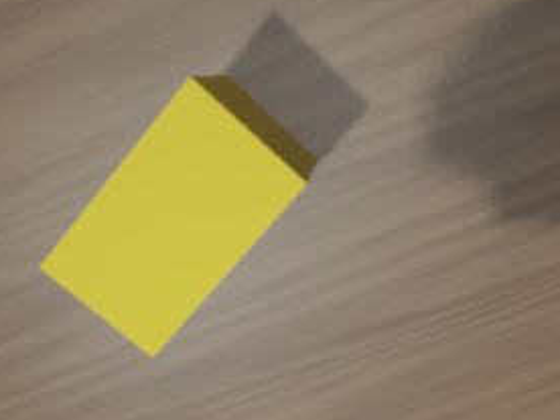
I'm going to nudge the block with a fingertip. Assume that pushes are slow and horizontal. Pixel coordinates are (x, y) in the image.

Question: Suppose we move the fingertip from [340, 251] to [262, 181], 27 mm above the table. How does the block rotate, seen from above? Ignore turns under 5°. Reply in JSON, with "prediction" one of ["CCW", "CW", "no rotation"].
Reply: {"prediction": "CCW"}
